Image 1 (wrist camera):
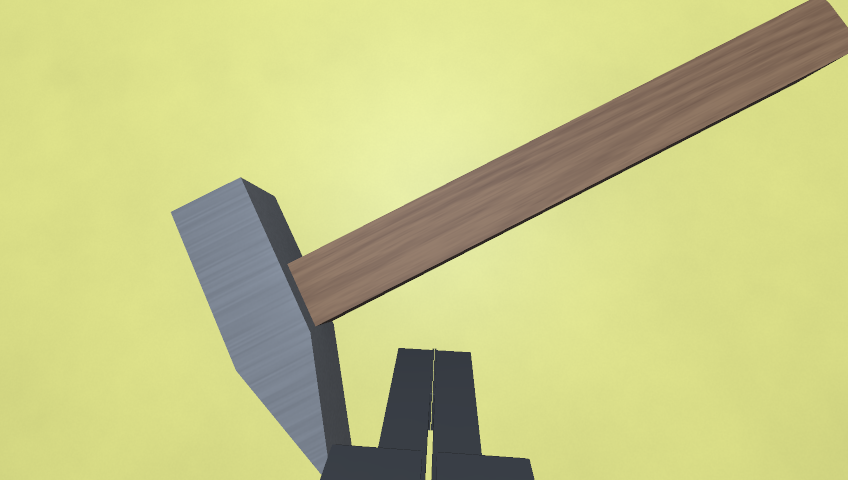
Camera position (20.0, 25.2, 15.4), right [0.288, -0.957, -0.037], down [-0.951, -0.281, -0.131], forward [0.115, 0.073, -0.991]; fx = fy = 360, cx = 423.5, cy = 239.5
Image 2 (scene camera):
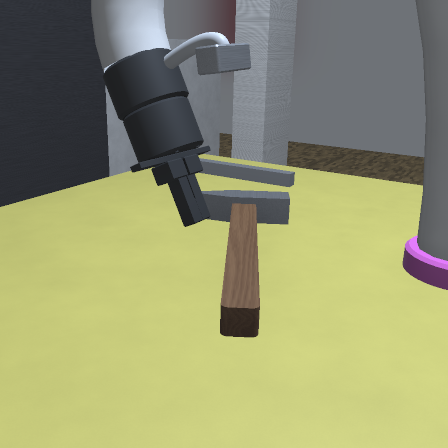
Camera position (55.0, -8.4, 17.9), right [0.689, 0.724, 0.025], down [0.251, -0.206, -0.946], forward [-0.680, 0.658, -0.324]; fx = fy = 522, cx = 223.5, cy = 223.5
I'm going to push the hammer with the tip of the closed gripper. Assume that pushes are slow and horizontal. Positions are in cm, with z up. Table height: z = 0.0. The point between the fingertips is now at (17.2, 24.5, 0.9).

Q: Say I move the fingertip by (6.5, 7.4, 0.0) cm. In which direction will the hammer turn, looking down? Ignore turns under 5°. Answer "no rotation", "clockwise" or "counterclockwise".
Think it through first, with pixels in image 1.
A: The push goes from (433, 364) to (309, 158).
In image 1, it goes mostly up.
The center of mass is at (308, 284).
The push's line passes right of the center of mass.
Pushing up, right of the center of mass, turns it counterclockwise.
Answer: counterclockwise

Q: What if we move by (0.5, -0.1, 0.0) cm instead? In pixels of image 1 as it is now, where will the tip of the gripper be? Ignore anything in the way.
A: (440, 353)

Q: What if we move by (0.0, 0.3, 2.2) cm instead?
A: (424, 376)

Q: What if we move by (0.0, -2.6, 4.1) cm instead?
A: (524, 426)

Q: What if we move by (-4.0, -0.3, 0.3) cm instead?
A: (409, 477)
